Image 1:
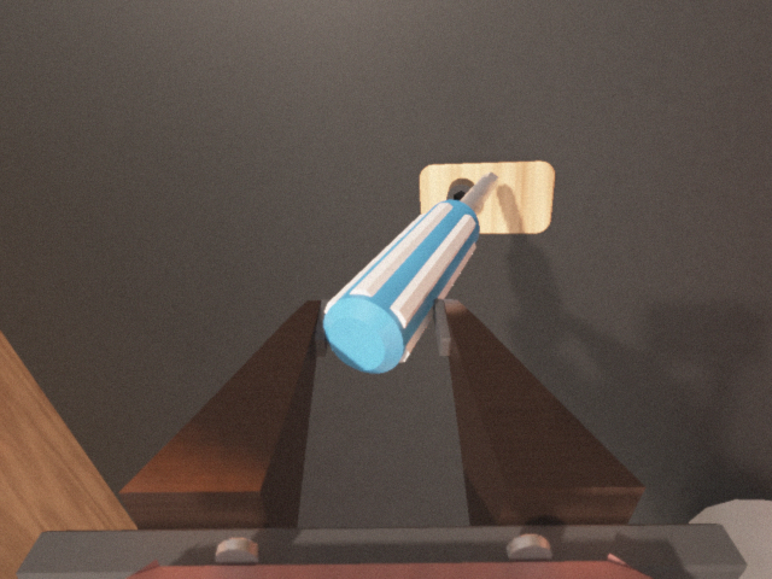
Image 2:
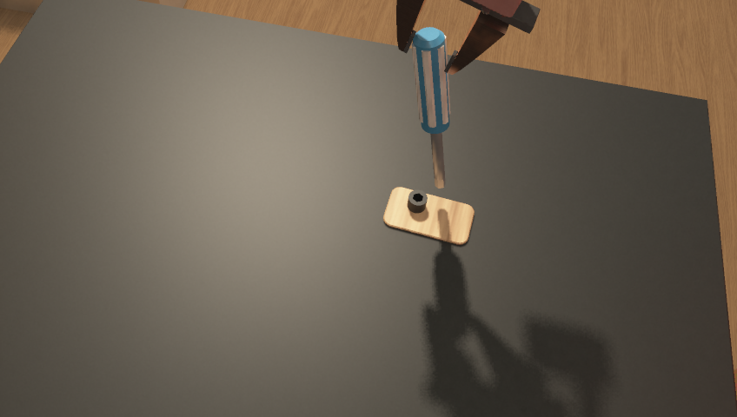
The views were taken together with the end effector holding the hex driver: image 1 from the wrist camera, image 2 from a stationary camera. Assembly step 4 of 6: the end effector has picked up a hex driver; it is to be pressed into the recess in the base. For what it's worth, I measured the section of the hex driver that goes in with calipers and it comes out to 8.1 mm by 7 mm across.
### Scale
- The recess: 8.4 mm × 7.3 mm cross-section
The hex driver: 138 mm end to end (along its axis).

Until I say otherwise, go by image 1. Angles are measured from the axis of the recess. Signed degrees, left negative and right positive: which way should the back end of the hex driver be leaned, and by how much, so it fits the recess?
+11.8°
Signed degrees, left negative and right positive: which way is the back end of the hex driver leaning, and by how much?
-11.8°
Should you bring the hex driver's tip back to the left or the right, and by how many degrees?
The left, 11.8°
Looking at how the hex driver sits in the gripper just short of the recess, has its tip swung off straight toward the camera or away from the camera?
Its tip has swung 2.0° away from the camera.
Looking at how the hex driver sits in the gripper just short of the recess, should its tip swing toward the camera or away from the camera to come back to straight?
Its tip should swing 2.0° toward the camera.
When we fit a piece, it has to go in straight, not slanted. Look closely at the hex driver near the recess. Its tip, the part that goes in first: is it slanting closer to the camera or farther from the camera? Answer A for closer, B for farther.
B
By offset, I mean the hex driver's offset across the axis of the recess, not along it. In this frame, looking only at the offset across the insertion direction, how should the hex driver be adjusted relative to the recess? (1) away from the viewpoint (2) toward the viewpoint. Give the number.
1
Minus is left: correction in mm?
-12.7 mm
